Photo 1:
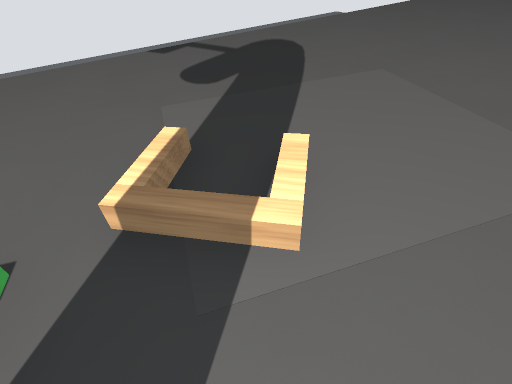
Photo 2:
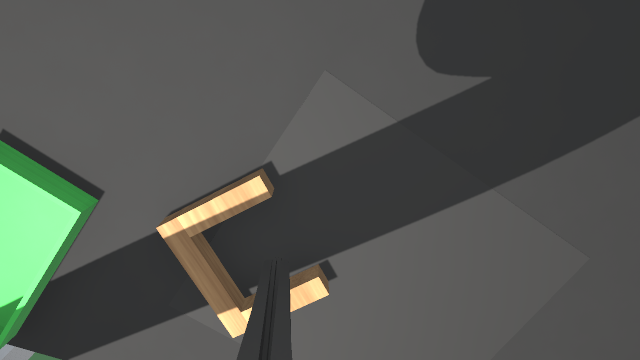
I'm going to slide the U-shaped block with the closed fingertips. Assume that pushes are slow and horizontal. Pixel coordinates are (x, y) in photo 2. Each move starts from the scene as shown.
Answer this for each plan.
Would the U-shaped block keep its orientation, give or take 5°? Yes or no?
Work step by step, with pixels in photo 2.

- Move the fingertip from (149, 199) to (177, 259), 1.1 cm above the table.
Center of mass: (235, 261)
Looking along the push, its line passes 4.2 cm right of the center of mass.
Pushing on the right turns it counterclockwise.
Answer: No

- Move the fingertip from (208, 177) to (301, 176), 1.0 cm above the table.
Center of mass: (235, 261)
Looking along the push, its line passes 6.9 cm left of the center of mass.
Pushing on the left turns it clockwise.
Answer: No

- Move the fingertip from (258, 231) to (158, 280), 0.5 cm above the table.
Center of mass: (235, 261)
Looking along the push, its line passes 1.2 cm right of the center of mass.
Pushing on the right turns it counterclockwise.
Answer: No
